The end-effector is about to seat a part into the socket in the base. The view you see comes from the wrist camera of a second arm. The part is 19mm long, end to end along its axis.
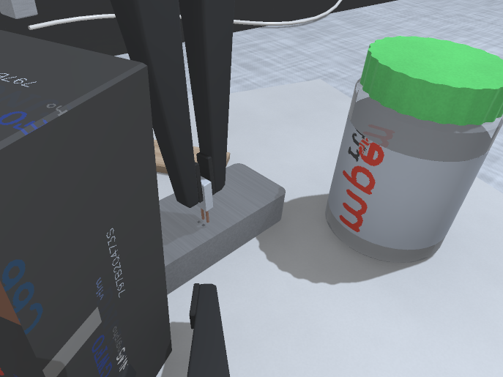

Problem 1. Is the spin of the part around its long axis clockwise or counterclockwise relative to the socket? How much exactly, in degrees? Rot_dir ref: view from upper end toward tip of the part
Can't tell exactly from this view: probably between 11 degrees clockwise and 32 degrees counterclockwise. A closer look or another angle would help.
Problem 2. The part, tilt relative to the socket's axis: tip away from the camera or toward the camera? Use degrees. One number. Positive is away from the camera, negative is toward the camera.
3
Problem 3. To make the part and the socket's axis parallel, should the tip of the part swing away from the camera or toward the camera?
toward
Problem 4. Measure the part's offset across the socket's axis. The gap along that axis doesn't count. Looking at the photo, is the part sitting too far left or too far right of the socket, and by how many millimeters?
Too far right, 1.7 mm
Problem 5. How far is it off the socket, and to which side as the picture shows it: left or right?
1.7 mm to the right
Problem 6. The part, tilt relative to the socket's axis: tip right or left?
right
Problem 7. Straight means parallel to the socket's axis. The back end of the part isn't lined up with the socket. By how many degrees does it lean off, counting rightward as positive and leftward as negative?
-4°
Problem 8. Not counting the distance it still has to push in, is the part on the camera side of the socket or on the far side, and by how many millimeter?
On the camera side, 1.0 mm.
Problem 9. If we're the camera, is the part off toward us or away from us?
toward us
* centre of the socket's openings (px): (201, 223)
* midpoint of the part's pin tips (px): (205, 220)
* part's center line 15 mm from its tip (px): (202, 190)
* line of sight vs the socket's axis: 49 degrees
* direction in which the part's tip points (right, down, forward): [0.00, 0.72, 0.69]
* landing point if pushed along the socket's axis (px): (205, 224)
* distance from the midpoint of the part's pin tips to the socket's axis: 2.0 mm
